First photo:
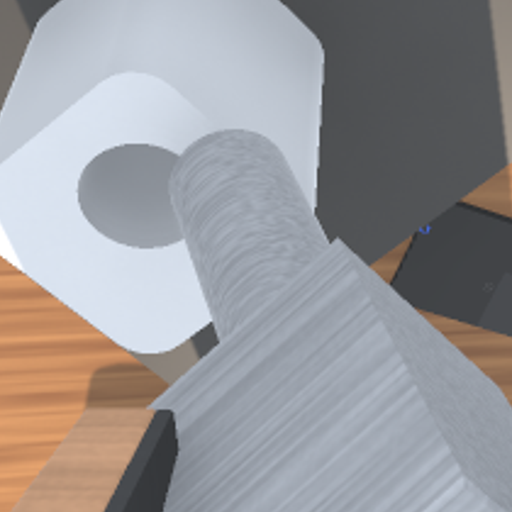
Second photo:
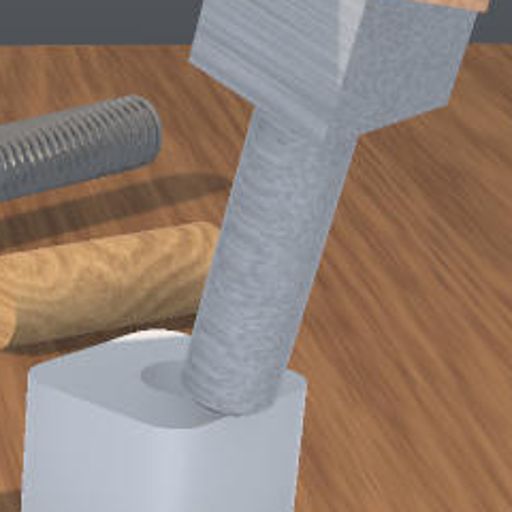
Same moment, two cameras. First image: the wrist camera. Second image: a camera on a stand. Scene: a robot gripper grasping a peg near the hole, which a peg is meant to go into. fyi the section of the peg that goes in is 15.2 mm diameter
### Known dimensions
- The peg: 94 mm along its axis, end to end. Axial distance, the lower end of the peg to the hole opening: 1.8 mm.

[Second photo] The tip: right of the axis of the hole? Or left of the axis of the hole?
right

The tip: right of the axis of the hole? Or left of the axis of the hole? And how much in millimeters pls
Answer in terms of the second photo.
right, 6 mm

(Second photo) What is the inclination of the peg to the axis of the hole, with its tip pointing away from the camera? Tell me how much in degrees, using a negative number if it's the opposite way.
13

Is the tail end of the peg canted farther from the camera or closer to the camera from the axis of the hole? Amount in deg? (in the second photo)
closer, 13 deg

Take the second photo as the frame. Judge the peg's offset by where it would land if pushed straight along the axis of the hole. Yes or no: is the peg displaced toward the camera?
Yes

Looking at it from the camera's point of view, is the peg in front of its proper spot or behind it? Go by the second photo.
front

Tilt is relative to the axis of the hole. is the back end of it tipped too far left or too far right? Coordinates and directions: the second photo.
right

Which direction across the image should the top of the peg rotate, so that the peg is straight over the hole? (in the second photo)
Left
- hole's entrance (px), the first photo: (142, 197)
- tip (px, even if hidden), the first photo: (228, 178)
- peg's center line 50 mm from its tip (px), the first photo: (315, 381)
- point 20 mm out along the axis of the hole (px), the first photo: (121, 288)
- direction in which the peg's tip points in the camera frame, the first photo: [-0.38, -0.43, 0.82]
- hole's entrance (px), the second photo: (190, 378)
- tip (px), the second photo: (226, 393)
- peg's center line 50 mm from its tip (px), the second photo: (310, 108)
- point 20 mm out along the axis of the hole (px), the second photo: (201, 257)
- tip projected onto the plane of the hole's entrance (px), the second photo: (225, 404)
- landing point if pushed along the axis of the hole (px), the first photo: (229, 171)
